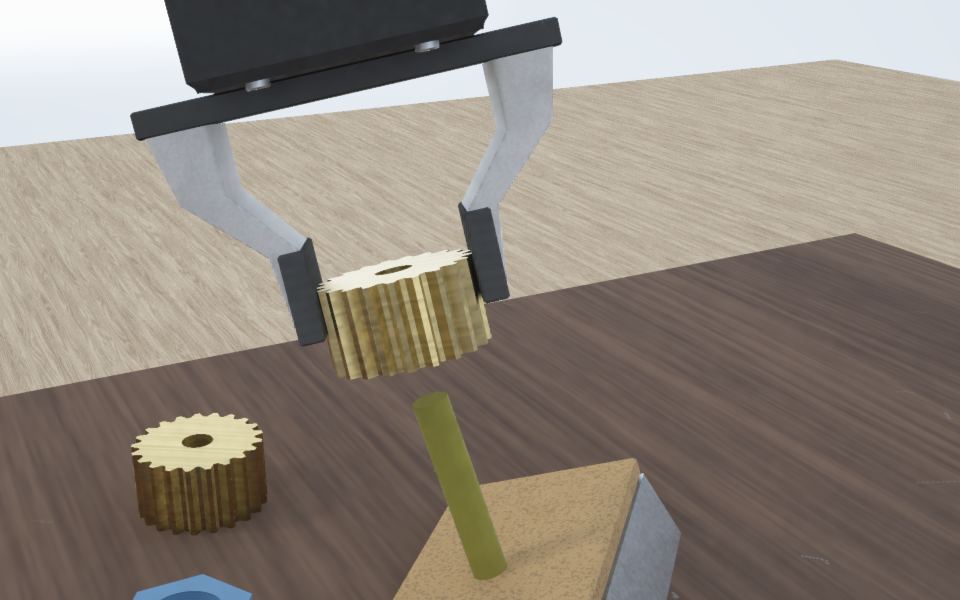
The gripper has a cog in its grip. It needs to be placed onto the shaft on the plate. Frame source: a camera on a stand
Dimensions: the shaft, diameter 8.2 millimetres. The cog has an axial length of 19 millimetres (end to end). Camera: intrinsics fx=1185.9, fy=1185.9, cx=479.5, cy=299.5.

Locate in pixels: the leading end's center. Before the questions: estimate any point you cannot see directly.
(413,353)
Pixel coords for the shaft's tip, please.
(429,399)
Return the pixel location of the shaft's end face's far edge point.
(427,394)
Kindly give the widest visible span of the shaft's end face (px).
37 px
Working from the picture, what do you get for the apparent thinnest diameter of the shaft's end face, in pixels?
11 px
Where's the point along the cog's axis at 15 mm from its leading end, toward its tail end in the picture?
(397,287)
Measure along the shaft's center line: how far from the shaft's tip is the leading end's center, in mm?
11.1 mm
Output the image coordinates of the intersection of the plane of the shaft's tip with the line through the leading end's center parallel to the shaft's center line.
(429,399)
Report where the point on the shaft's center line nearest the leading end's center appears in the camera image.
(413,353)
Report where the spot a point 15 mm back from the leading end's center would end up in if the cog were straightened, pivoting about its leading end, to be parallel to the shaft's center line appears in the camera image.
(391,290)
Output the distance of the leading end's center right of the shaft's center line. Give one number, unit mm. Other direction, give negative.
0.0
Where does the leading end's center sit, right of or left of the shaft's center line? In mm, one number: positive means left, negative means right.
0.0
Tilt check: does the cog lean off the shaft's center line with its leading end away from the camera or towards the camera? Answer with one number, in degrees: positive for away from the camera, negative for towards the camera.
-4
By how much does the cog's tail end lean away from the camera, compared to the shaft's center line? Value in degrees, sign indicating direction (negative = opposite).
4
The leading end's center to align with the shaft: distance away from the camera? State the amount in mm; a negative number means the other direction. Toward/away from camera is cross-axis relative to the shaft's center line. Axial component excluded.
0.1
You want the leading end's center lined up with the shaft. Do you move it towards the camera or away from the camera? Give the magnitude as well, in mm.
Away, 0.1 mm
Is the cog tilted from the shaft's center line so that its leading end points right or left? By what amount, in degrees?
Left, 6°
